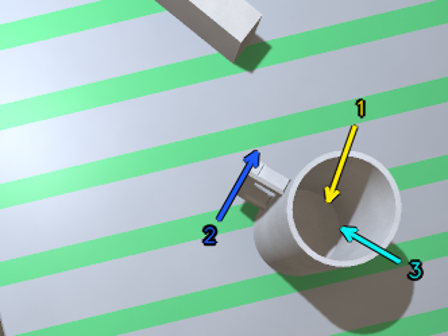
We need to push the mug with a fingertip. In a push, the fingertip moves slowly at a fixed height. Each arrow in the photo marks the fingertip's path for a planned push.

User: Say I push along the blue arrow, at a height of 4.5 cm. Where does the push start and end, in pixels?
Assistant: From (219, 218) to (256, 153)

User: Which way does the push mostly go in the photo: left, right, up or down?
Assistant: up

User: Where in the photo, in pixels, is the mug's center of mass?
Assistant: (307, 219)

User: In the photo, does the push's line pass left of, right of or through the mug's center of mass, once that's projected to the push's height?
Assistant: Left of it

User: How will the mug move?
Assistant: It slides, and turns clockwise by about 30° (seen from above).
